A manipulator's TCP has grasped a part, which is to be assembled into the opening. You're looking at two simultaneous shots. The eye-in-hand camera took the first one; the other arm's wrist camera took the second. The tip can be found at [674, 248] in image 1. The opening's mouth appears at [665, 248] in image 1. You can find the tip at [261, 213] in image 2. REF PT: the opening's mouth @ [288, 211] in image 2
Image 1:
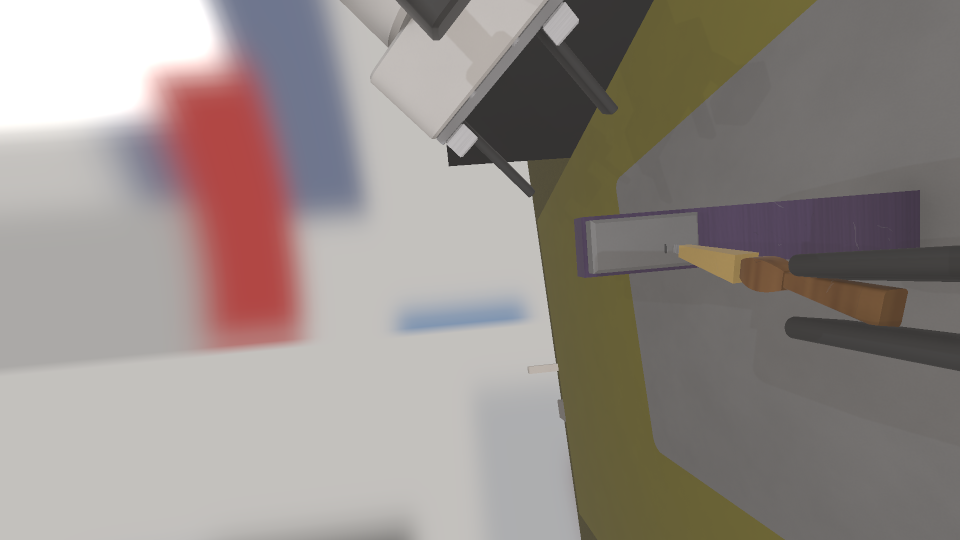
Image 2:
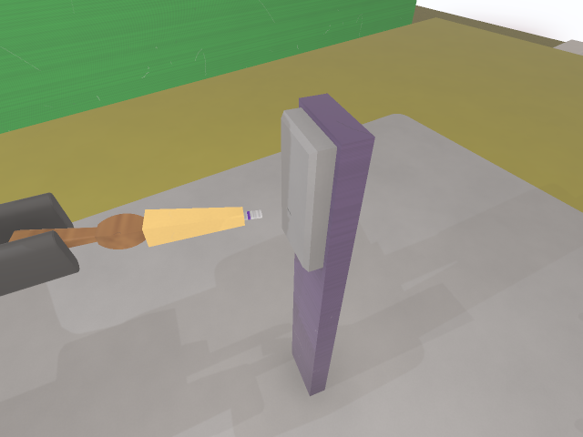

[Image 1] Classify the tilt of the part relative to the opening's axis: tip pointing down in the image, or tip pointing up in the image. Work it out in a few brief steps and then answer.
Tip at [674, 248]
50 mm back along its center line: [780, 277]
If it were straight, that would be at [782, 247]
The difference has a component of 30.4 px down in the image
At about 3.47 px/mm, that's 30.4 / 3.47 = 8.8 mm
Its rear end leans asin(8.8 / 50) = 10° that way, so its tip points up in the image
=> up

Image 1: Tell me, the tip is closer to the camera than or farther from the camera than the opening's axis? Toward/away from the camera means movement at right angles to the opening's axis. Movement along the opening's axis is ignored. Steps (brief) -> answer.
Image 1: tip at [674, 248], opening at [665, 248]
Image 2: tip at [261, 213], opening at [288, 211]
Let g be the gap along the axis, d the offset away from image 1's camera, and s the offset downward in image 1
s ≈ -0.2 mm
In image 1 it looks 3.3 mm out along the axis: 0.52 g + 0.85 d = 3.3
In image 2 it looks 9.2 mm out along the axis: 0.96 g + 0.21 d + 0.18 s = 9.2
Solving: g = 10.1 mm, d = -2.3 mm
=> closer

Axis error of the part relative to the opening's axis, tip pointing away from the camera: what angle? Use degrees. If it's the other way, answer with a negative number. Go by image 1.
0

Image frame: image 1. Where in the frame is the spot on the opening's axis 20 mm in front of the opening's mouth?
[695, 248]

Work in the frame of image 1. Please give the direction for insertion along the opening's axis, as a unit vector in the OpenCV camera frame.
[-0.06, -0.06, 1.00]

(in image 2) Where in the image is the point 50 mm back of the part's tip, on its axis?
[106, 233]

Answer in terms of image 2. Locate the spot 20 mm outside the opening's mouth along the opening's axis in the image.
[233, 225]

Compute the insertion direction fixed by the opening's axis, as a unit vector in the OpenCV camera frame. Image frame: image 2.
[0.93, -0.25, 0.28]

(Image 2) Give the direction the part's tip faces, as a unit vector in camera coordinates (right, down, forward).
[0.98, -0.13, 0.16]

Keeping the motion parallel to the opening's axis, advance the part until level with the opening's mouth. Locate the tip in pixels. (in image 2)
[289, 206]

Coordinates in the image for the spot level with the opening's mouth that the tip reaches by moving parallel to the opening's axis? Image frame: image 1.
[660, 248]
